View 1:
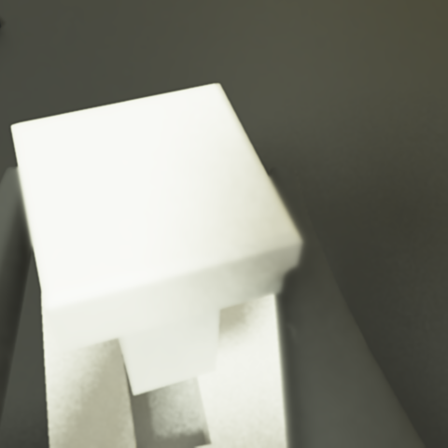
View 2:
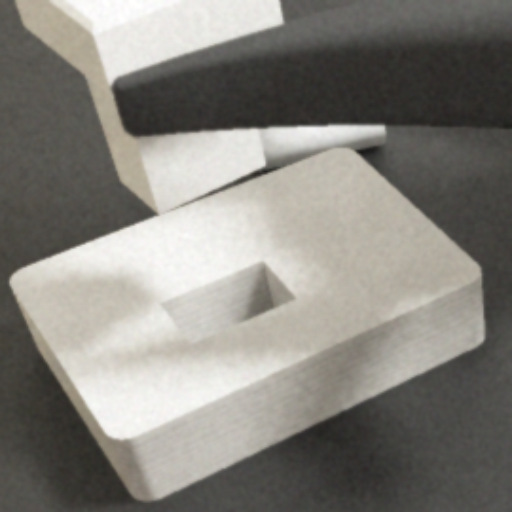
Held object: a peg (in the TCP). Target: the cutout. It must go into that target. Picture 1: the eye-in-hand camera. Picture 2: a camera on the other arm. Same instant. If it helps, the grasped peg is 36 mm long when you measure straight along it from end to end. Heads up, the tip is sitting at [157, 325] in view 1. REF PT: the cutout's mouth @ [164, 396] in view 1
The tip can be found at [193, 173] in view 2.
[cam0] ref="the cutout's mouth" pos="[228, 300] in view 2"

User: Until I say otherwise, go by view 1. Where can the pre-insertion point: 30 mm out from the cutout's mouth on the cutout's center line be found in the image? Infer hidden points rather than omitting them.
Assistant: [157, 317]
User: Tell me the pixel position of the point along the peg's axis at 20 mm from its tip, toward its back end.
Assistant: [151, 252]
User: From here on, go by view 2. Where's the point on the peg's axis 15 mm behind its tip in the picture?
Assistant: [170, 90]
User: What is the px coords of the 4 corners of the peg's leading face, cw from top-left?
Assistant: [120, 180], [225, 134], [265, 165], [159, 214]
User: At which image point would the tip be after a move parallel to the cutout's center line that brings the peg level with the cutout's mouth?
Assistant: [228, 301]
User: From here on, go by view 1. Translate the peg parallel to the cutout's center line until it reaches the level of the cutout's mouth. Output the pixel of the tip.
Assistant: [164, 396]
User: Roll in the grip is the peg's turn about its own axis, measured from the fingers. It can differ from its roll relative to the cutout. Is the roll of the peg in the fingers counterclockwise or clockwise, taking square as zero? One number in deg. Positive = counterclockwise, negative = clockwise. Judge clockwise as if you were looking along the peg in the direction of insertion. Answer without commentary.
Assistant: 17.7
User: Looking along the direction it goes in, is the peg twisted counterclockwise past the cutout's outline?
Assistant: Yes.
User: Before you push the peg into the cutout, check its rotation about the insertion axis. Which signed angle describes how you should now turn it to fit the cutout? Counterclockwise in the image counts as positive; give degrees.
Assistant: -6.1°
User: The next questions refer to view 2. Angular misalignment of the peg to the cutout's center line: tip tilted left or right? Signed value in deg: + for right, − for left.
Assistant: 0.3
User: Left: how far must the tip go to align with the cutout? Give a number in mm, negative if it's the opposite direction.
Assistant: -0.1
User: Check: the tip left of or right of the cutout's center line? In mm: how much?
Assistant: 0.1 mm left
